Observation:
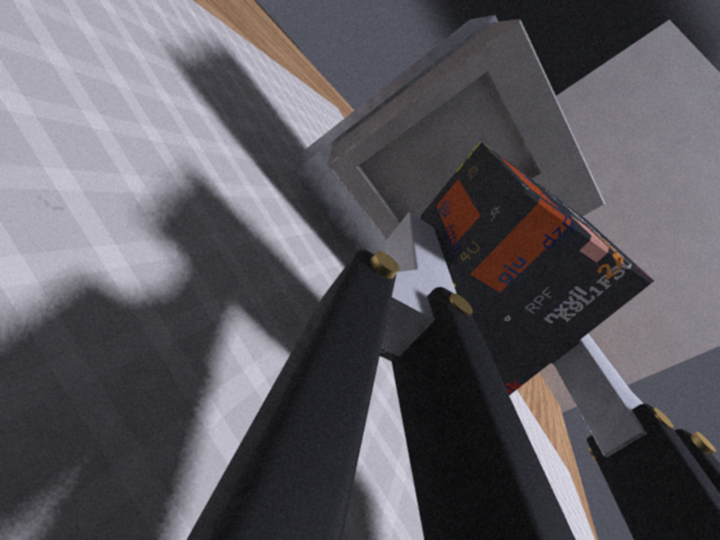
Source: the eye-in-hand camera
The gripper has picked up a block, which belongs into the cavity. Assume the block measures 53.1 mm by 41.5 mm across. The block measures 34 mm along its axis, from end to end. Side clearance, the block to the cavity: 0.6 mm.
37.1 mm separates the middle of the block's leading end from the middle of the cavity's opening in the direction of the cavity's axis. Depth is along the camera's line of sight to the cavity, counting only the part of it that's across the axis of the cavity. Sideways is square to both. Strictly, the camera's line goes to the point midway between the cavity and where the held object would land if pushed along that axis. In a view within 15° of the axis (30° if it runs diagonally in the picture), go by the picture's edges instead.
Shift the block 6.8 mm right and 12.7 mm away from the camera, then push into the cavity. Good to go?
Not yet. That move goes the wrong way. Tilt the block's rear end 3° towards the camera, pivoting on its leading end. Roll it 20° clockwise, as seen from its rear end. Shift the block 6.8 mm right and 12.7 mm towards the camera. Then guide it straight in.
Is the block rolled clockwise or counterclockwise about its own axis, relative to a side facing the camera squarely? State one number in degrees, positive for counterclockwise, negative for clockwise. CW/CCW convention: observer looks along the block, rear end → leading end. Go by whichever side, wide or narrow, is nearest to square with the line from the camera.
+27
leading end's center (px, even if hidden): [471, 249]
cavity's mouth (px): [449, 170]
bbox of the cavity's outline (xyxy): [356, 70, 541, 249]
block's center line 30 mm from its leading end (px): [500, 310]
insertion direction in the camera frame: [0.01, -0.49, 0.87]
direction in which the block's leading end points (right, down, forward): [-0.01, -0.54, 0.84]
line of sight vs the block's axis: 34°
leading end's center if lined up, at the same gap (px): [473, 206]
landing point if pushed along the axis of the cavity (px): [448, 206]
